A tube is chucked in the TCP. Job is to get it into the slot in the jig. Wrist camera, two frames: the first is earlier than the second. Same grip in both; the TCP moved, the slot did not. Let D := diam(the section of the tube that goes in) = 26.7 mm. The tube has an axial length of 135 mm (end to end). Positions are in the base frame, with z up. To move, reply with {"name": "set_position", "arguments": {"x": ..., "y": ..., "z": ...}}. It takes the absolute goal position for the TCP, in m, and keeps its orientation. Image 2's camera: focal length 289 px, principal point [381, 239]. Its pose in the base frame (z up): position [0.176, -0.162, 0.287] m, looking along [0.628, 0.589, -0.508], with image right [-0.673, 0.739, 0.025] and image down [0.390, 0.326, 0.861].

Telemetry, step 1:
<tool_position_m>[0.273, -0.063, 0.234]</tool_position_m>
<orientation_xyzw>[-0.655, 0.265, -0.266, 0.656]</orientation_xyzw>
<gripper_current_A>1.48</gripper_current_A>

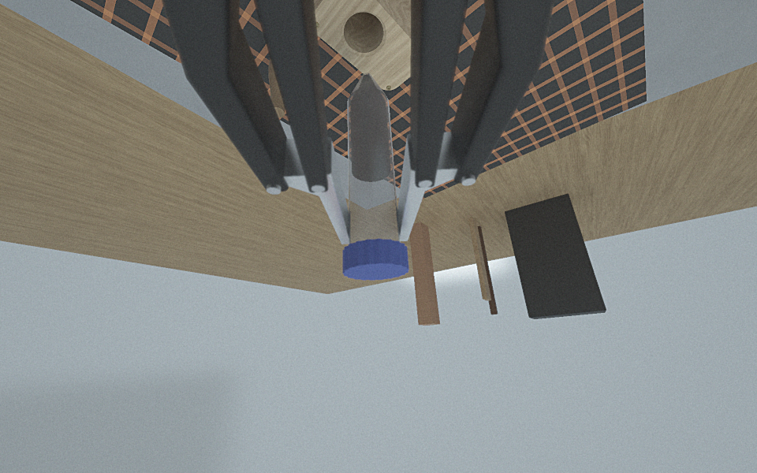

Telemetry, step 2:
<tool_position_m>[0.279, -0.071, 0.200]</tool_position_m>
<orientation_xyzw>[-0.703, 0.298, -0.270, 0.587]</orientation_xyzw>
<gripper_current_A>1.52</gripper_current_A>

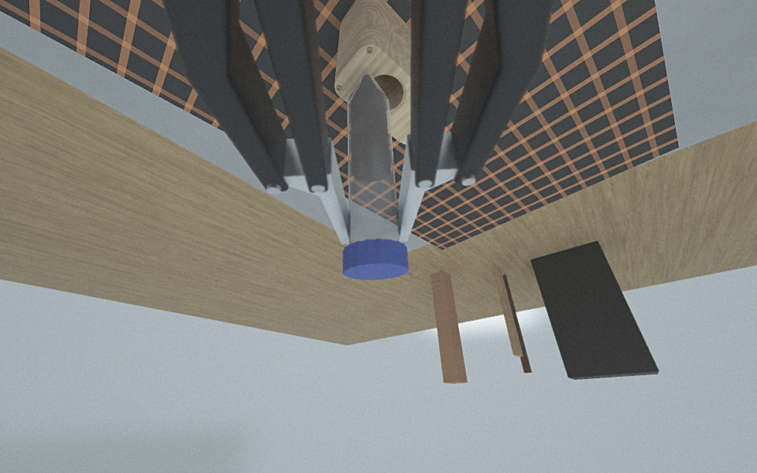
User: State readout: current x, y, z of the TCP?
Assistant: [0.279, -0.071, 0.200]

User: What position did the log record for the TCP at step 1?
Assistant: [0.273, -0.063, 0.234]
